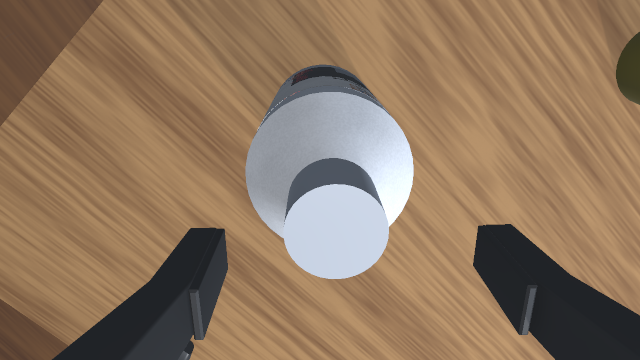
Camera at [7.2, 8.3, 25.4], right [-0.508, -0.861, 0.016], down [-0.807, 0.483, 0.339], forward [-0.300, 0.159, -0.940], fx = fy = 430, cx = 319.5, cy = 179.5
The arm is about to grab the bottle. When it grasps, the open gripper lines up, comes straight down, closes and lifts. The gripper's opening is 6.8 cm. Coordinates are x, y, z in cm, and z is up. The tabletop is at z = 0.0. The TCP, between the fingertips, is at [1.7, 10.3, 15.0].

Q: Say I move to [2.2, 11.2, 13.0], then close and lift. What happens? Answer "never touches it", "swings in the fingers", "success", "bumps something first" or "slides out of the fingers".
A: success
